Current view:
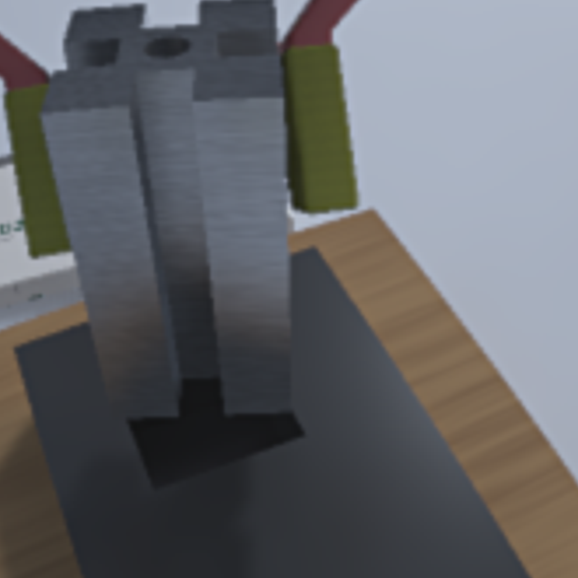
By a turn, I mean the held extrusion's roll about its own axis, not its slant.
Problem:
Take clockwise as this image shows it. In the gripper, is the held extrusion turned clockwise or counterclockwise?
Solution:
Clockwise

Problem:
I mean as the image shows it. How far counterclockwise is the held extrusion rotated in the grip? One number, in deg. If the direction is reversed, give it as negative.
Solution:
-9
